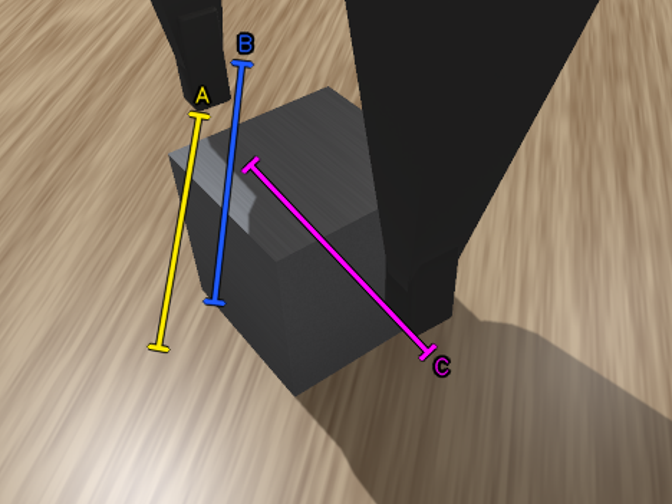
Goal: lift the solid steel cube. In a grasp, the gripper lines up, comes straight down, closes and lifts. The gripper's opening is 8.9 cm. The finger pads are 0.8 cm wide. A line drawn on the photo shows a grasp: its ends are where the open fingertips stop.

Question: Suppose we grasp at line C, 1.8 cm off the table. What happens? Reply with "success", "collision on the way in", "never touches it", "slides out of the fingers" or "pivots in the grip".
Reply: success
